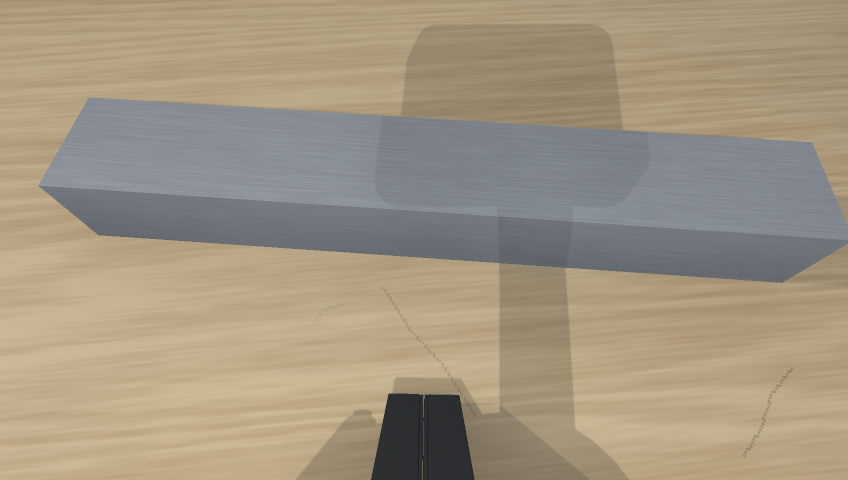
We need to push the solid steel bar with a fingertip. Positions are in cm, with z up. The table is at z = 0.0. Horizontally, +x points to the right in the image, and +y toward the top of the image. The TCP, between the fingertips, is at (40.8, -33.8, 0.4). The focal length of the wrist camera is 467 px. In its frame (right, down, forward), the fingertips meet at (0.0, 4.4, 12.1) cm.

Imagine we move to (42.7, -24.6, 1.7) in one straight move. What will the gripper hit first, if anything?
The solid steel bar
